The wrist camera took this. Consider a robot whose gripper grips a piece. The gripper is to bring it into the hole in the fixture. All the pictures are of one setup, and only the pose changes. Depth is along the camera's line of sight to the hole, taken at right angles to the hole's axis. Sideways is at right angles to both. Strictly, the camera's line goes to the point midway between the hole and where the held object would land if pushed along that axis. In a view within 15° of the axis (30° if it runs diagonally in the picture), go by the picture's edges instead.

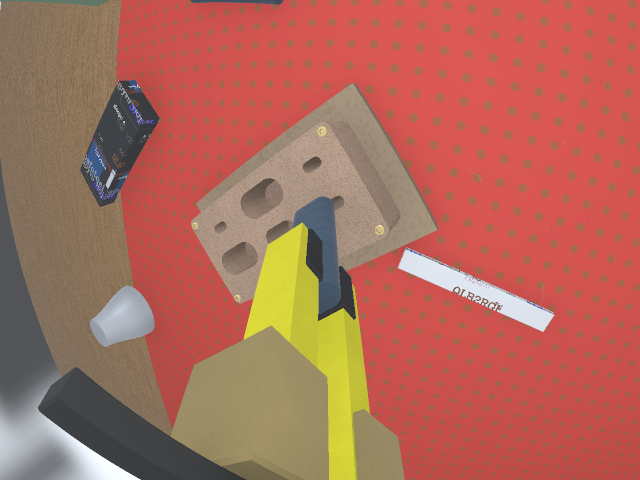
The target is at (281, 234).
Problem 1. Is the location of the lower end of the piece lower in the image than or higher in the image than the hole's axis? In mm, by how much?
1.0 mm higher
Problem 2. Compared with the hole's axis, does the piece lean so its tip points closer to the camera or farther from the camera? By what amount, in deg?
16 degrees farther
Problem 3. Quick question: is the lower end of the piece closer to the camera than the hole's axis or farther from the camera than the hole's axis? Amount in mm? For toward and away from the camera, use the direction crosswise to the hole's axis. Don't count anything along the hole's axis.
33.5 mm closer
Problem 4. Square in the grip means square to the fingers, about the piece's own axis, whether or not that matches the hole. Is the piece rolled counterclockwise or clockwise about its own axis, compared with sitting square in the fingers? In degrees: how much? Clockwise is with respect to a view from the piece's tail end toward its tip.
0 degrees
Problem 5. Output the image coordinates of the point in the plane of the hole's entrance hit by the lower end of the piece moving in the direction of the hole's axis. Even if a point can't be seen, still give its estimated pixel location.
(317, 210)

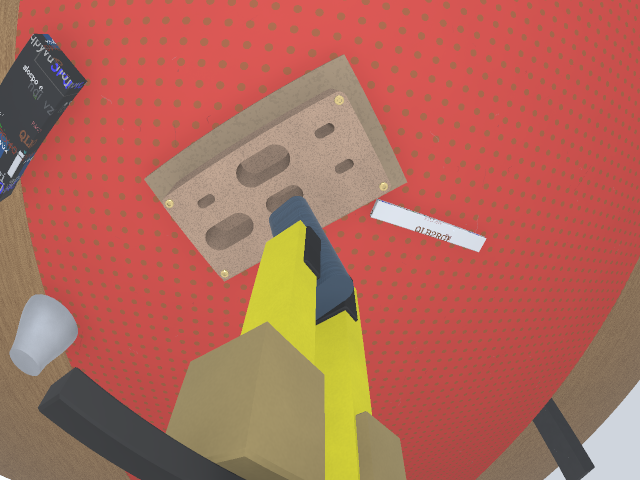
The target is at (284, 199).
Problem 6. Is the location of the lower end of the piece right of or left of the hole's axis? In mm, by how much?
1.9 mm right
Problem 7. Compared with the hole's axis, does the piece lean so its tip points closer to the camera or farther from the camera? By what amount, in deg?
0 degrees
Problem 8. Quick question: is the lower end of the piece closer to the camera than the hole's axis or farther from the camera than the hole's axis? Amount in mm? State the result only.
0.9 mm closer
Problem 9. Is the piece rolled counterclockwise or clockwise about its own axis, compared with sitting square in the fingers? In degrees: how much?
2 degrees counterclockwise
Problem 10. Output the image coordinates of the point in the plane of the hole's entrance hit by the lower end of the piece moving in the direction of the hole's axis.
(287, 198)

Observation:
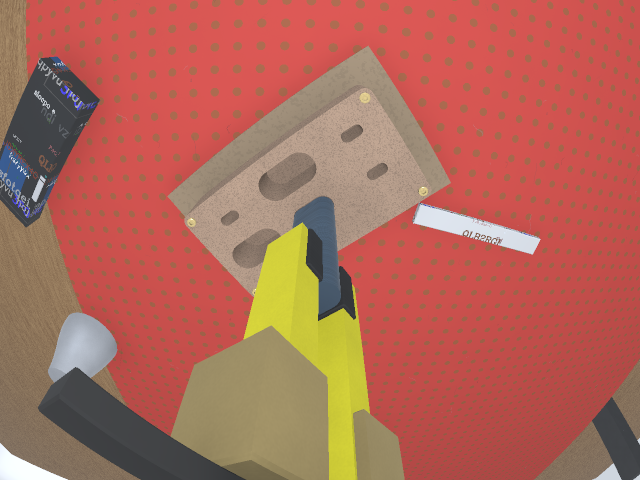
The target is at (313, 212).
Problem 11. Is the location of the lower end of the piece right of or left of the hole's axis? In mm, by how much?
0.0 mm
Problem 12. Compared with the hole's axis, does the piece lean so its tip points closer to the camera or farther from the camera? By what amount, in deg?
0 degrees
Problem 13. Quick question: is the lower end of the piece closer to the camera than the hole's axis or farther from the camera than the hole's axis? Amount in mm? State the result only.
0.0 mm
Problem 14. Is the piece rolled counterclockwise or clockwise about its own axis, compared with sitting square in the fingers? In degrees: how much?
0 degrees
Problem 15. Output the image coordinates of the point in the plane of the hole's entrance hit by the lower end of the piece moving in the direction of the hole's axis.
(313, 212)

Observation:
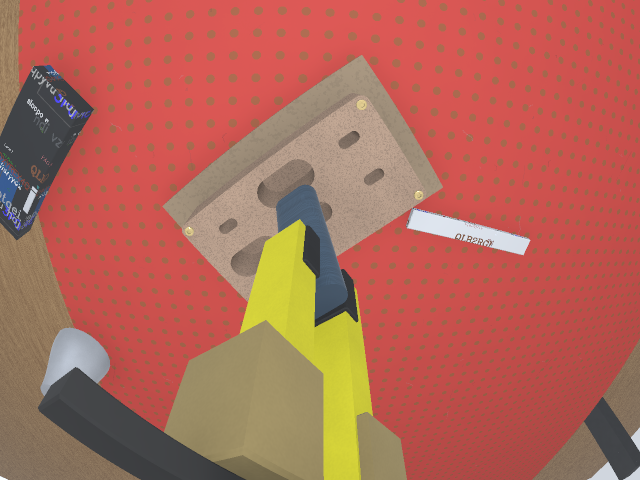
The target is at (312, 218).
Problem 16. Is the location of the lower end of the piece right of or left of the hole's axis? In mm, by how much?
9.7 mm left
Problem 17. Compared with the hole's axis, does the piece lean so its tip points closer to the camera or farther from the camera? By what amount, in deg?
8 degrees closer
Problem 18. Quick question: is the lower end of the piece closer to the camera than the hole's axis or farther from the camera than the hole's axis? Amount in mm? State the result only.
12.7 mm closer
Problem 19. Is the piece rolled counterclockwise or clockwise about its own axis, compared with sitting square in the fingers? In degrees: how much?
0 degrees
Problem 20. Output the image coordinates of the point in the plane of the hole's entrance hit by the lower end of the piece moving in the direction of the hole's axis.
(296, 199)
